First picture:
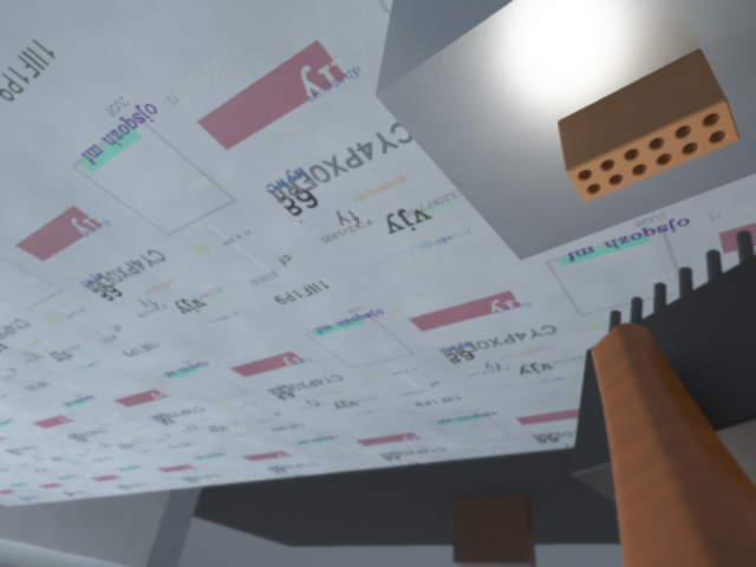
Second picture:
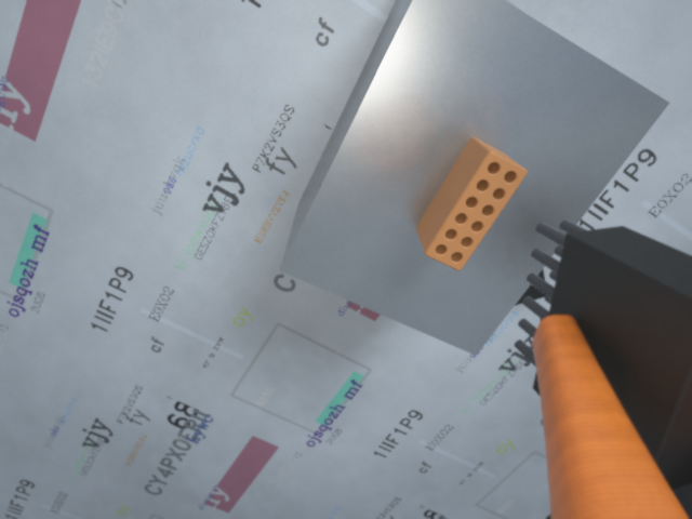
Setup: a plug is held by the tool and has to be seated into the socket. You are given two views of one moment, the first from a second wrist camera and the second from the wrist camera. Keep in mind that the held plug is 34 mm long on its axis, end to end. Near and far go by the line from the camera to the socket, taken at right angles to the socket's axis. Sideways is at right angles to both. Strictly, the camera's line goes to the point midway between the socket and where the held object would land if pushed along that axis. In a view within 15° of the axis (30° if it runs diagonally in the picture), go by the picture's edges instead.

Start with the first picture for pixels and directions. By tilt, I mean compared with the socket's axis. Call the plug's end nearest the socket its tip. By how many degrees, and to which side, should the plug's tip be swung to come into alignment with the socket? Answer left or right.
9 degrees, left
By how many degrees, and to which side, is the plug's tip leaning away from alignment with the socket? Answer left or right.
9 degrees, right
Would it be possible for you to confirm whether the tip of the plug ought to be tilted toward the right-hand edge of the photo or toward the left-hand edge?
It ought to be tilted toward the left-hand edge.
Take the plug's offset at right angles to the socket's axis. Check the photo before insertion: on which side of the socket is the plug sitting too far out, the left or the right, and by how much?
The left, 0.8 mm
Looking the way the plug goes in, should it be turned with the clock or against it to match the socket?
With it
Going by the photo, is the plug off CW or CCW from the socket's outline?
It's off 27° CCW.
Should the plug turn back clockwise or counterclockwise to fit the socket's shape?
clockwise
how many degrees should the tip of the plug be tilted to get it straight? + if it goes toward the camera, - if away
+14°
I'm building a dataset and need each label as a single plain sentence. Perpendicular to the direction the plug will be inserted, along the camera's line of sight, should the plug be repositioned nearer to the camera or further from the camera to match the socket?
It should be repositioned further from the camera.
